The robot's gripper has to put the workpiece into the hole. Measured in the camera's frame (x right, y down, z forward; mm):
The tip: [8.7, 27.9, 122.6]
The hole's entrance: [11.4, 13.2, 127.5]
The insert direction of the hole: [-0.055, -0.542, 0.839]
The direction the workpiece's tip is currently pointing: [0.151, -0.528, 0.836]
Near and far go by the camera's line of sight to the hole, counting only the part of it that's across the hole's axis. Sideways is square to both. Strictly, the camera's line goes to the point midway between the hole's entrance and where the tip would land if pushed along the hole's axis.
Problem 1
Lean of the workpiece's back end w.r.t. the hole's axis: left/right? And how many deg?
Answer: 11.6° left
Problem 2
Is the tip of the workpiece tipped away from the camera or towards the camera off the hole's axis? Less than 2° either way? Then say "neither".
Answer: Away
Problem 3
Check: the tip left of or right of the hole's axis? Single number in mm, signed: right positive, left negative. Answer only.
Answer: -5.0
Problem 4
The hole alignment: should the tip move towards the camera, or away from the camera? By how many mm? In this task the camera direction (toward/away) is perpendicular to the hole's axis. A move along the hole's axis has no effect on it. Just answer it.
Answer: 8.9 mm towards
